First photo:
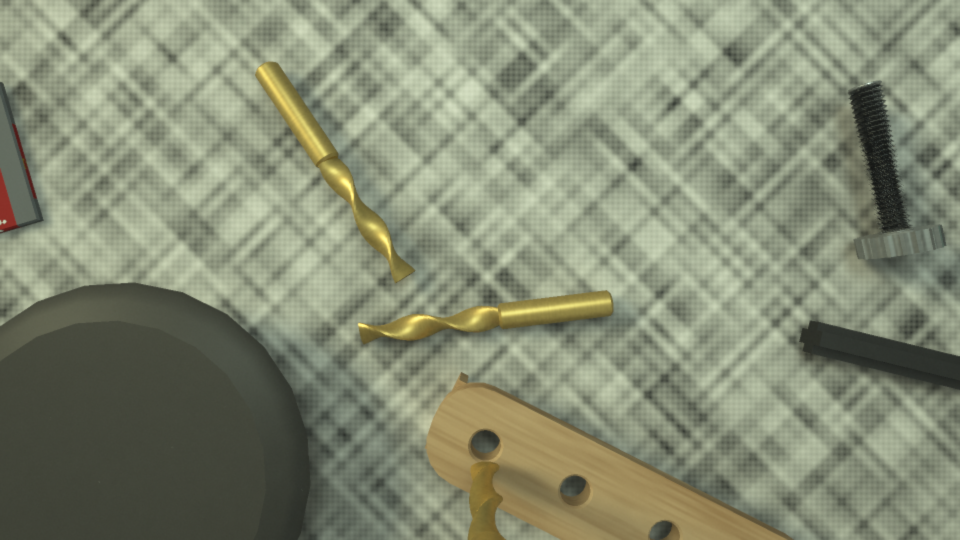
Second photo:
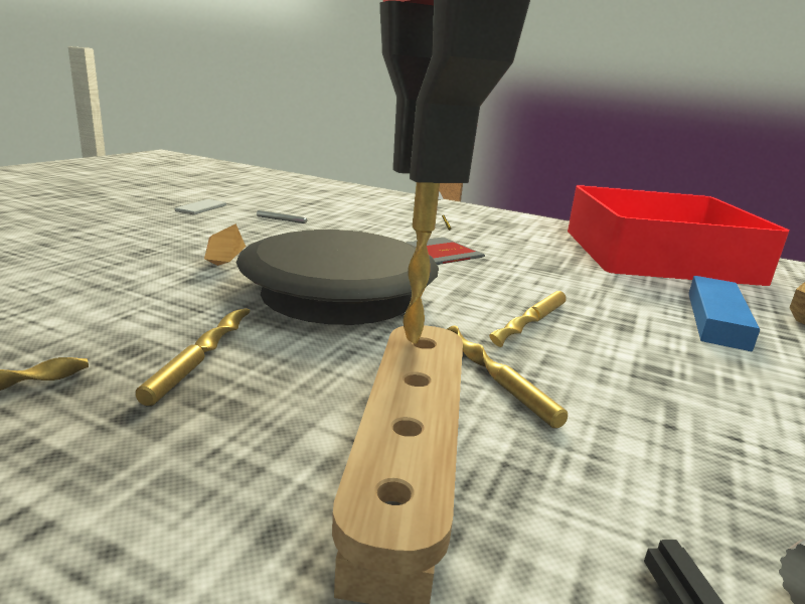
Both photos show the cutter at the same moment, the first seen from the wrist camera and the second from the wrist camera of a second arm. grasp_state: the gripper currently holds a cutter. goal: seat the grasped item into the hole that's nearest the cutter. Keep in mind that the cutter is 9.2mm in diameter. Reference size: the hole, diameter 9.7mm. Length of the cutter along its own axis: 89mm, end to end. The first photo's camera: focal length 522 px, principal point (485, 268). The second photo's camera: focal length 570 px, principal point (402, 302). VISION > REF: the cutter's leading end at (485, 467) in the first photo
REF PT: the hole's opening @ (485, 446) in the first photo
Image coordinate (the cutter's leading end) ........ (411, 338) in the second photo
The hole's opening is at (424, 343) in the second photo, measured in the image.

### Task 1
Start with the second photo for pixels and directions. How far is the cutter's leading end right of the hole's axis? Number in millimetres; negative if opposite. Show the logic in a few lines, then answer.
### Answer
Leading end at (411, 338), hole at (424, 343)
Gap along the axis ≈ 2.5 mm
Pushed straight in, it lands at (411, 344)
Its miss has a component of 12.7 px left
Scale that way ≈ 2.29 px/mm
Offset = 12.7 / 2.29 = 5.5 mm
Final answer: -5.5
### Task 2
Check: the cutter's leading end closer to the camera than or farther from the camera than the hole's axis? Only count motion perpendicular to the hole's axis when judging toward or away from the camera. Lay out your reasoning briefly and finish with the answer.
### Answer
The second photo: leading end at (411, 338), hole at (424, 343)
The first photo: leading end at (485, 467), hole at (485, 446)
Let g be the gap along the axis, d the offset away from the second photo's camera, and s the offset to the right in the second photo
s ≈ -5.5 mm
In the second photo it looks 1.3 mm out along the axis: 0.9 g + 0.44 d + 0.01 s = 1.3
In the first photo it looks -0.2 mm across the axis (right is positive): -0.91 d + 0.41 s = -0.2
Solving: g = 2.6 mm, d = -2.3 mm
Final answer: Closer
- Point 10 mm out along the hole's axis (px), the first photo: (485, 457)
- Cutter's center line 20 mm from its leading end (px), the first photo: (485, 494)
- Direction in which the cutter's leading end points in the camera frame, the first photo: [-0.01, 0.01, 1.00]
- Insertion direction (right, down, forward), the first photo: [0.00, 0.01, 1.00]
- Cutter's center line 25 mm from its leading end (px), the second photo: (417, 285)
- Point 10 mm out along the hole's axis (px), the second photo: (426, 322)
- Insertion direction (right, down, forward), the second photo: [-0.08, 0.92, 0.38]
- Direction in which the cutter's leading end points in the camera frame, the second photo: [-0.09, 0.92, 0.39]
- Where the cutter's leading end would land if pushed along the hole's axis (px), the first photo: (485, 464)
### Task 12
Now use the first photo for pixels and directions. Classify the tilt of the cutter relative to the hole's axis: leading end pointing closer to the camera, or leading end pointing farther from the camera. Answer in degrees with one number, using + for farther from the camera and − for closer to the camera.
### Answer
0
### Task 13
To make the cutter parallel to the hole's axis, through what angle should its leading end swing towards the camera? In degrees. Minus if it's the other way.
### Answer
0
